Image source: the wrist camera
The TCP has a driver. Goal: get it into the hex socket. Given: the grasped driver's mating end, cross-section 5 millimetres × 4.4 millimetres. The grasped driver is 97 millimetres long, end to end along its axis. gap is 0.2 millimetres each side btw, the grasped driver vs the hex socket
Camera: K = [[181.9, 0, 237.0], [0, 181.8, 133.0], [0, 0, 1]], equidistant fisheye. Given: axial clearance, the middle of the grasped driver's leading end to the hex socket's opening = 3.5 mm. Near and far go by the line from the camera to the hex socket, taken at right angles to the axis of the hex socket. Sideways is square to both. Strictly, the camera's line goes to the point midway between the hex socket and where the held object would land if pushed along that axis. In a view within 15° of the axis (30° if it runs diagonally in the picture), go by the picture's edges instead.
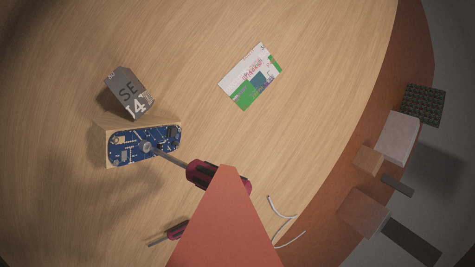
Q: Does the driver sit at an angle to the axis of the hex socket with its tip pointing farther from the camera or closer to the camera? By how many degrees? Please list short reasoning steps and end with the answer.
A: Tip at (152, 148)
50 mm back along its center line: (193, 170)
If it were straight, that would be at (193, 170)
The difference has a component of 0.0 px farther from the camera
At about 0.62 px/mm, that's 0.0 / 0.62 = 0.0 mm
Its tail end leans asin(0.0 / 50) = 0° that way
Answer: 0 degrees

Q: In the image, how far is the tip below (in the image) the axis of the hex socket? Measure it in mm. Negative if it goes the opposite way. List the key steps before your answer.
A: Tip at (152, 148), hex socket at (147, 147)
Gap along the axis ≈ 3.5 mm
Pushed straight in, it lands at (150, 147)
Its miss has a component of 1.4 px up in the image
Scale that way ≈ 1.06 px/mm
Offset = 1.4 / 1.06 = 1.3 mm
Answer: -1.3

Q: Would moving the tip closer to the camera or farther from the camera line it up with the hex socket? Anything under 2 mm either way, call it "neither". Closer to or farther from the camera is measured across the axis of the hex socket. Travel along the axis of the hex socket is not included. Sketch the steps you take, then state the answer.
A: Tip at (152, 148), hex socket at (147, 147)
Gap along the axis ≈ 3.5 mm
Pushed straight in, it lands at (150, 147)
Its miss has a component of 2.2 px farther from the camera
Scale that way ≈ 0.74 px/mm
Offset = 2.2 / 0.74 = 3.0 mm
Answer: Closer

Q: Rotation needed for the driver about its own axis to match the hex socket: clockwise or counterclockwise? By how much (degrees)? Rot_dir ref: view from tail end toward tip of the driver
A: Can't tell exactly from this view: somewhere between 55 degrees clockwise and 7 degrees counterclockwise. I'd look again from closer, or from another side.

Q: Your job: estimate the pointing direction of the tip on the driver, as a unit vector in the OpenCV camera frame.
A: [-0.89, -0.29, 0.35]

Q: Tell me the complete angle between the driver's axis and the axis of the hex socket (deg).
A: 0 degrees
